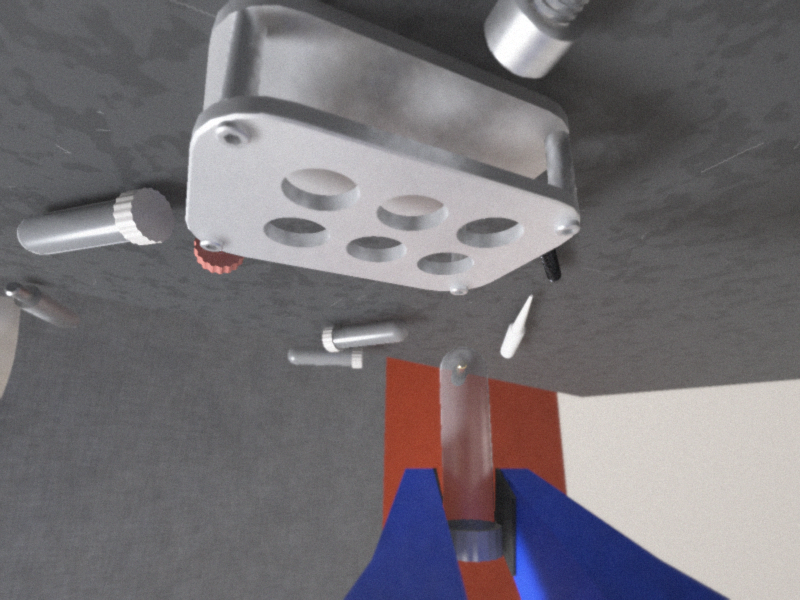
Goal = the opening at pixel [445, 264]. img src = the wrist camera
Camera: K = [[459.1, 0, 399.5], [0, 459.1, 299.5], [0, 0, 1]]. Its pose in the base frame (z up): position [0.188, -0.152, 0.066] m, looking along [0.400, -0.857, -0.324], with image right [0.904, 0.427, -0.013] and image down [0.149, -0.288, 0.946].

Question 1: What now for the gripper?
Swing the held test tube's rear end 3° toward the camera, pivoting on its tip. Shift the held test tube 4 mm left and 12 mm toward the camera. Then guide it straight in.
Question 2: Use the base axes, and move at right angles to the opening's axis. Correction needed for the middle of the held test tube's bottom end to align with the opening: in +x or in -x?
-x
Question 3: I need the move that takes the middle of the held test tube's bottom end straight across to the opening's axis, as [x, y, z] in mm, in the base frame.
[-9.7, 8.6, 0.0]
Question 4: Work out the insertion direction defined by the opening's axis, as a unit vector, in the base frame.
[0.00, 0.00, -1.00]
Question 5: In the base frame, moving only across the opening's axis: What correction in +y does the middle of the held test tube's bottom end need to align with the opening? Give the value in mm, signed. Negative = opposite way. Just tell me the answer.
+9
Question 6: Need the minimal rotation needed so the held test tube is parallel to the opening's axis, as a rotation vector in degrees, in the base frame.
[-3, -2, 0]
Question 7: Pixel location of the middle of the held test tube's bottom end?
(462, 347)
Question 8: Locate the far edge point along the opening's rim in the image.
(446, 275)
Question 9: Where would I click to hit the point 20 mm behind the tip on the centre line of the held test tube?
(465, 432)
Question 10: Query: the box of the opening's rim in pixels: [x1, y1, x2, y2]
[416, 252, 474, 275]
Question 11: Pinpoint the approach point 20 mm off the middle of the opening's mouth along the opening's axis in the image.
(447, 348)
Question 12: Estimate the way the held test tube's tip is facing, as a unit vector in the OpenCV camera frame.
[0.00, -0.96, 0.27]
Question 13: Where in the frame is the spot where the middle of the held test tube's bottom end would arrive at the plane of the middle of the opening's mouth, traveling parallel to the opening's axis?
(460, 283)
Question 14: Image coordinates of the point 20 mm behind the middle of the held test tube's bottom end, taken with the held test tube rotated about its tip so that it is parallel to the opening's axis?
(465, 432)
